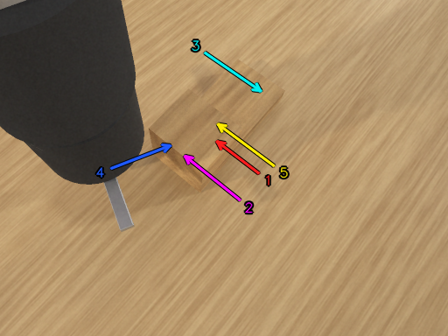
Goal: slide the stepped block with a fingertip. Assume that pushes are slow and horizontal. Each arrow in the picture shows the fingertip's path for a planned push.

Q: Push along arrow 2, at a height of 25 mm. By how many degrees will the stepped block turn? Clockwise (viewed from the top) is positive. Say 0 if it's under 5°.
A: 24

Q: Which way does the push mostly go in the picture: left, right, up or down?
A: left
